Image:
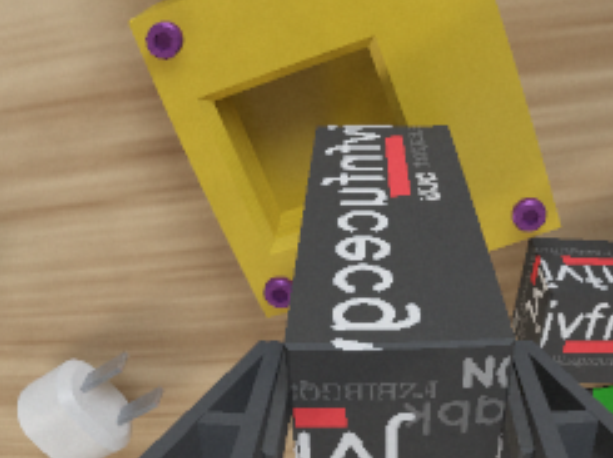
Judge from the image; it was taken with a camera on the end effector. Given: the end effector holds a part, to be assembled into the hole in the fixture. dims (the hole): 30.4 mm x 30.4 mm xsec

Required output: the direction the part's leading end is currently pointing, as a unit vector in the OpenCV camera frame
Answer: [-0.03, -0.34, 0.94]
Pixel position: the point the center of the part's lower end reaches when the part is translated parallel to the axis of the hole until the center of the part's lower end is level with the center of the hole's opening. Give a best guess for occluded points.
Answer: (382, 179)
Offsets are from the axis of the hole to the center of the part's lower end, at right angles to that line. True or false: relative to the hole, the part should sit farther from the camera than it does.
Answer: False
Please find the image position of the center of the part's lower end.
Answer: (382, 185)
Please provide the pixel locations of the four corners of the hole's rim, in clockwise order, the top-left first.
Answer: (210, 104), (368, 49), (422, 197), (274, 244)
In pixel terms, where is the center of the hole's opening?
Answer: (318, 152)
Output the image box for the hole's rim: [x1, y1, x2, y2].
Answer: [210, 49, 422, 244]
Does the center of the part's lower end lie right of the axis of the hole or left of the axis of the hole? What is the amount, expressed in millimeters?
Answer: Right, 12 mm
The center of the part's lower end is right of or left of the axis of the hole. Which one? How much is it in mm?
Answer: Right, 12 mm
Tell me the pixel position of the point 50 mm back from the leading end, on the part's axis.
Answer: (394, 357)
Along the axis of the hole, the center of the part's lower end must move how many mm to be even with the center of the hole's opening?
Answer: 3 mm
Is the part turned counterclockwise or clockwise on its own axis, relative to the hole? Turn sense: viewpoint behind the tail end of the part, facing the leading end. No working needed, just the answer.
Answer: Clockwise
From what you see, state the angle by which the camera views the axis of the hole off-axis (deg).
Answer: 22 deg
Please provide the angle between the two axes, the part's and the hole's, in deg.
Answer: 1 deg
